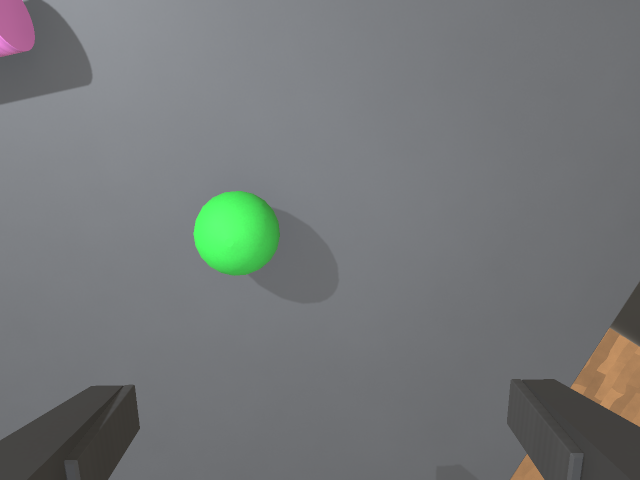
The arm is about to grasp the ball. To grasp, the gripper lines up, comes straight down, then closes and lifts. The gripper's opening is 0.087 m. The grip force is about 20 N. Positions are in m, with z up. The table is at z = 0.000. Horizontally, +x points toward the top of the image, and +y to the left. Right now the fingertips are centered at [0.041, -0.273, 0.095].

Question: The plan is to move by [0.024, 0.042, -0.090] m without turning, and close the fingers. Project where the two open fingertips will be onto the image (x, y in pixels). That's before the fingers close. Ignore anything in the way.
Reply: [120, 229] and [325, 226]

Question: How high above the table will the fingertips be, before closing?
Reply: 0.005 m

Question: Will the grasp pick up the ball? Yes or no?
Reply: Yes

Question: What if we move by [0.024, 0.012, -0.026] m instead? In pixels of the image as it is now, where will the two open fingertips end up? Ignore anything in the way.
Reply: [124, 274] and [433, 269]

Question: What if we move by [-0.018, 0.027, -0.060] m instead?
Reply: [134, 354] and [363, 351]

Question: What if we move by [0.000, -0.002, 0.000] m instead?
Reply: [147, 407] and [516, 402]

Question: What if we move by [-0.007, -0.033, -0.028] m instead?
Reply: [288, 372] and [575, 368]
